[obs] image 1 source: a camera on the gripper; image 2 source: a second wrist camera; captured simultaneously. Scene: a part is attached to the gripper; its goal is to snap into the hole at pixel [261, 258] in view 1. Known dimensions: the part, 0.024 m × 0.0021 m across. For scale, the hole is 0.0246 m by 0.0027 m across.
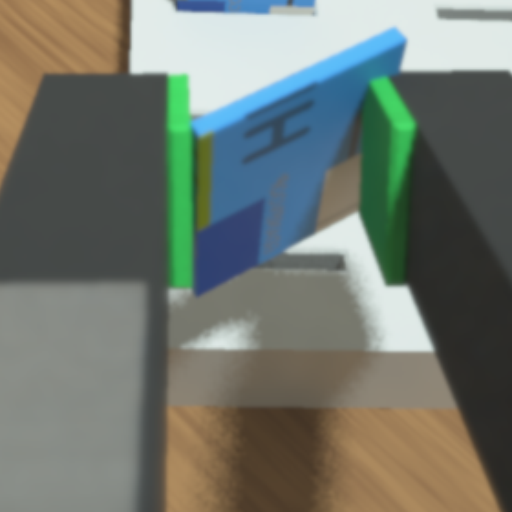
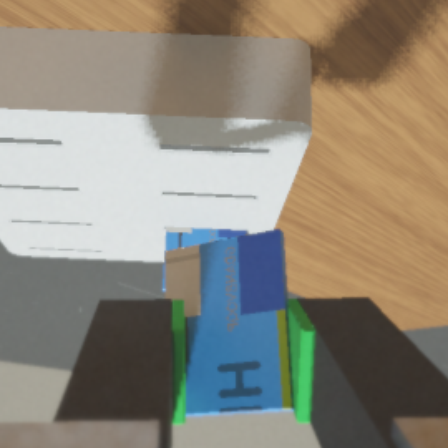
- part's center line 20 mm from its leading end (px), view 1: (292, 149)
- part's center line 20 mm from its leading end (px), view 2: (225, 345)
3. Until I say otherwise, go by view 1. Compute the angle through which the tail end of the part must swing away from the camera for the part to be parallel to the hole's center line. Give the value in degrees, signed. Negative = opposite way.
1
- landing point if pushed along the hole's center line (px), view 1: (256, 341)
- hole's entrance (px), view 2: (214, 150)
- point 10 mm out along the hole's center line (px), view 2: (213, 191)
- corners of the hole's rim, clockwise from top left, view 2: (159, 145), (270, 150), (268, 156), (160, 151)
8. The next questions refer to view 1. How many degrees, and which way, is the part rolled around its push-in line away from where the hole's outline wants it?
29° counterclockwise.
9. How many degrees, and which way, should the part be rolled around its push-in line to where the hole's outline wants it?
29° clockwise.
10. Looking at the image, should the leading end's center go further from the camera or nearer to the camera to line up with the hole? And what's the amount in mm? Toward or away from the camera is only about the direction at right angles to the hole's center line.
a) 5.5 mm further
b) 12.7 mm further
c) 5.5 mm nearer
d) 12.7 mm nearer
b
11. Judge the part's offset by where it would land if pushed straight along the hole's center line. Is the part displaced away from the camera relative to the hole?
No
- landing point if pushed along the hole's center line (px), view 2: (225, 120)
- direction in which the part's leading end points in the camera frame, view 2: [-0.01, -0.95, 0.31]
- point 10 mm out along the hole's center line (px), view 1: (269, 222)
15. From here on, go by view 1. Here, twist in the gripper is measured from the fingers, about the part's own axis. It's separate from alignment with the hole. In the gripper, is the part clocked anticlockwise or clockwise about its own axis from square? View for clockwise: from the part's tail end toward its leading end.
anticlockwise
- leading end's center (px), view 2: (222, 241)
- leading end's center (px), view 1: (279, 245)
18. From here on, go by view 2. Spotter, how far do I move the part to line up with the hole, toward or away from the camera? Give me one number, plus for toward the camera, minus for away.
-12.6 mm
